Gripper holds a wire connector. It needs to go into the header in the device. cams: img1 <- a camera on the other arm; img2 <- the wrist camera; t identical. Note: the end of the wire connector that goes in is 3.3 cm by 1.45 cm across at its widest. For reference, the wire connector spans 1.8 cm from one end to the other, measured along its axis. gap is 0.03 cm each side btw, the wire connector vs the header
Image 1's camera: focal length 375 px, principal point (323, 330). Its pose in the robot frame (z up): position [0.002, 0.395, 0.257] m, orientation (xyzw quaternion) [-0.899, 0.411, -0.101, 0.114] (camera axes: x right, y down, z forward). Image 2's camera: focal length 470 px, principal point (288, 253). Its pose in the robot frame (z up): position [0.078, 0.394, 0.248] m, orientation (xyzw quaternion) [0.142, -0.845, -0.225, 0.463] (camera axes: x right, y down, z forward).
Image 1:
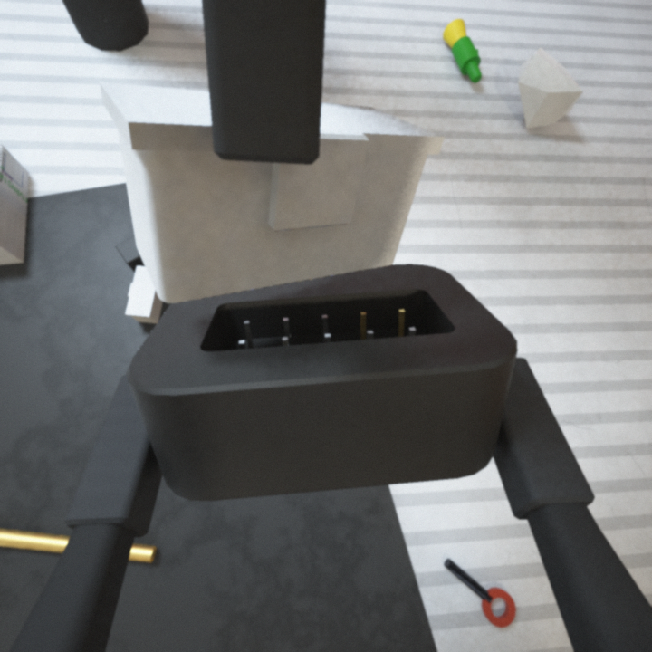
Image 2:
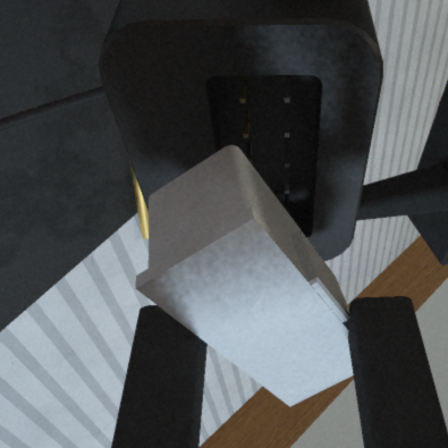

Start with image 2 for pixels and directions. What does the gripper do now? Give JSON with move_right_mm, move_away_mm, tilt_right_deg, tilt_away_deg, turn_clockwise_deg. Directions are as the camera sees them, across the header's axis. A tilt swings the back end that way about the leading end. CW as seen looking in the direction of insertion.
{"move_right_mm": 2.0, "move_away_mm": -6.6, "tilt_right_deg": -10, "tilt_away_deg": 12, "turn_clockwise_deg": 28}
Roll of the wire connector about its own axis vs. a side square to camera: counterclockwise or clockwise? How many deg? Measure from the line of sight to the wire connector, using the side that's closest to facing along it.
21.5 deg counterclockwise
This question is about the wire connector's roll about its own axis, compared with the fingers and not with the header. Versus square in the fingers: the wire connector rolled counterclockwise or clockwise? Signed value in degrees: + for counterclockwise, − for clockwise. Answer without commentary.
28.8
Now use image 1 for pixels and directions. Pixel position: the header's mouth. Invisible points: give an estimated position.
(325, 316)
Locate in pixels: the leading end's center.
(274, 255)
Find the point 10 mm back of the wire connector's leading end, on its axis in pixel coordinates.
(281, 182)
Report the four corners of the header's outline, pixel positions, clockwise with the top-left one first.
(218, 303), (424, 288), (459, 332), (197, 352)
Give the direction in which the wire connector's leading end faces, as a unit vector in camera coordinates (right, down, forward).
[-0.16, 0.77, 0.62]
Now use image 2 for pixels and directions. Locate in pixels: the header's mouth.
(267, 172)
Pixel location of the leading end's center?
(253, 243)
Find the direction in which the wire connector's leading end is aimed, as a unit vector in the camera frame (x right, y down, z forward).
[-0.21, -0.66, 0.72]
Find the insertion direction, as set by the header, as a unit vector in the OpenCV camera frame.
[-0.02, -0.81, 0.59]
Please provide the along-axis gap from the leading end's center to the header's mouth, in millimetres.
8.9
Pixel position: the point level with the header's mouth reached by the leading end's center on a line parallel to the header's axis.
(255, 201)
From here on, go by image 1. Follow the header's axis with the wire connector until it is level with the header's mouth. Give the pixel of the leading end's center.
(281, 312)
